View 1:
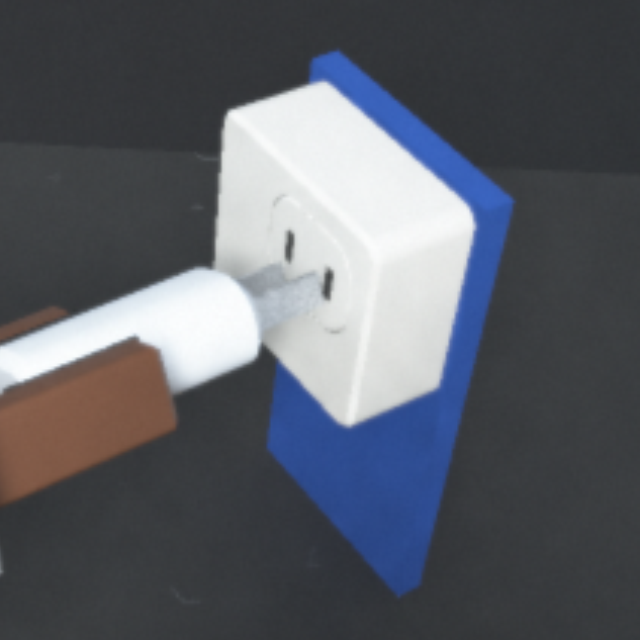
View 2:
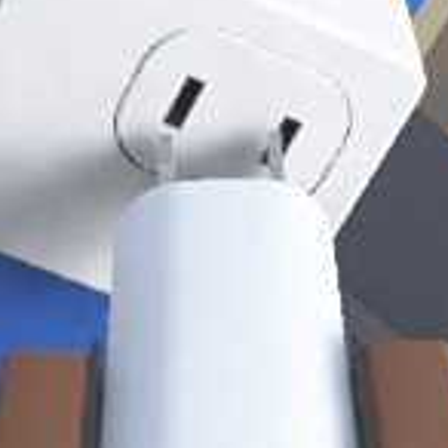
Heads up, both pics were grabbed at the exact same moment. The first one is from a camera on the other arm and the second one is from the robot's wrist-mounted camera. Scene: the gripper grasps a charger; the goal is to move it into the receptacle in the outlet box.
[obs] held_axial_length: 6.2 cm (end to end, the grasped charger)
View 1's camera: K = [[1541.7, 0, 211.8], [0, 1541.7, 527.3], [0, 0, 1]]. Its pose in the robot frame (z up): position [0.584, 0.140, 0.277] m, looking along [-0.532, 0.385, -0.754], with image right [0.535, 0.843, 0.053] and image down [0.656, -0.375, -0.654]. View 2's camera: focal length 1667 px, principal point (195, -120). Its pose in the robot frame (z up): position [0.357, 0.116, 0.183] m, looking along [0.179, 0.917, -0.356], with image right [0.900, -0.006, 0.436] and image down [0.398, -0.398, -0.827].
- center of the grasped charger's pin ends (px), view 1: (301, 282)
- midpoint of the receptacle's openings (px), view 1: (308, 265)
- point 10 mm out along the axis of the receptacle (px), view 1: (264, 281)
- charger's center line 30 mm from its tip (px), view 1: (167, 338)
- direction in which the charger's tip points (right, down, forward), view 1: [0.84, -0.40, 0.37]
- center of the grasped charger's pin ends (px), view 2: (220, 152)
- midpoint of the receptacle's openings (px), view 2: (232, 123)
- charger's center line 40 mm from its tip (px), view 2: (227, 389)
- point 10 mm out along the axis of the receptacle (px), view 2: (235, 170)
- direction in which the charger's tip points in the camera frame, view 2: [0.00, -0.42, 0.91]
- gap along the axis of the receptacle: 1.2 mm
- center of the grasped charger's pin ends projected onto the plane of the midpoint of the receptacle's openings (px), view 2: (220, 146)
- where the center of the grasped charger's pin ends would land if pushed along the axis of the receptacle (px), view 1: (307, 280)

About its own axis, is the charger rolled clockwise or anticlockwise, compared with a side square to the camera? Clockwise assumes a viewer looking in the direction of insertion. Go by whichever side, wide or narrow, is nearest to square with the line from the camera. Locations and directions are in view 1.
clockwise

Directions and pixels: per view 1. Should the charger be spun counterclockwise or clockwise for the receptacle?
Clockwise

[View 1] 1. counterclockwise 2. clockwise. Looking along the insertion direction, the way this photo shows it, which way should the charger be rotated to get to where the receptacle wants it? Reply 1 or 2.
2

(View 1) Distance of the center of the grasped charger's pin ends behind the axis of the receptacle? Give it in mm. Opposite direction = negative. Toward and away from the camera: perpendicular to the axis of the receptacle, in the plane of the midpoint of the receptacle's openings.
+2.5

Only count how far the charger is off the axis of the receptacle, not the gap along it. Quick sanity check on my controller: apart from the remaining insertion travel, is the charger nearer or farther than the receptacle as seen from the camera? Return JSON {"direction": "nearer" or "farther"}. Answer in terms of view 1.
{"direction": "farther"}

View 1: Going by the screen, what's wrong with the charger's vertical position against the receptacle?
It's low

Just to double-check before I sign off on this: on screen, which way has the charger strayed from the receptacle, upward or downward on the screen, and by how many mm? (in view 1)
Downward, 2.5 mm
